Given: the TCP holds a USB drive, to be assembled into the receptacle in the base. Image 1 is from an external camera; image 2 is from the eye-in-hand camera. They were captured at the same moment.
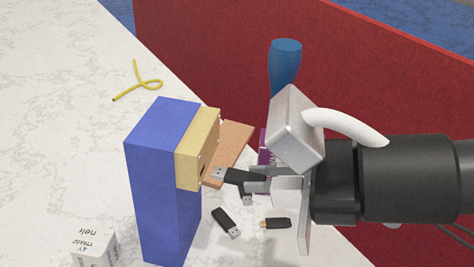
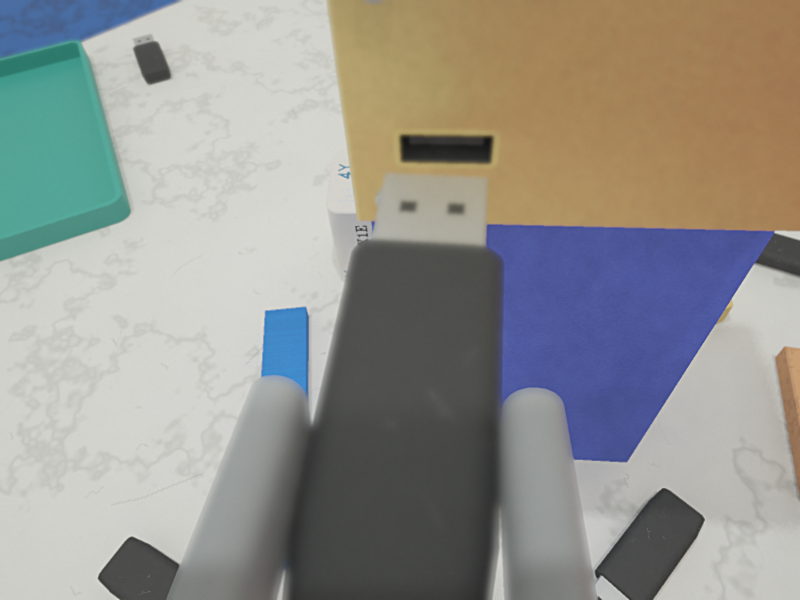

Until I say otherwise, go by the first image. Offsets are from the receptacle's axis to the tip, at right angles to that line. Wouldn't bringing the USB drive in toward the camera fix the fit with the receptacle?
No
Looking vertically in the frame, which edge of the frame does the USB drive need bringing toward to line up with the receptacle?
The bottom edge
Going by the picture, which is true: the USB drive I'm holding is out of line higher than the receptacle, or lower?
higher
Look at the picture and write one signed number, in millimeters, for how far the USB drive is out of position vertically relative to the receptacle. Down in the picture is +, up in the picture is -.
-1 mm
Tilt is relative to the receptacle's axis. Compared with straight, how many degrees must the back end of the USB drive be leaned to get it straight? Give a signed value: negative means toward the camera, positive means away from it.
+2°
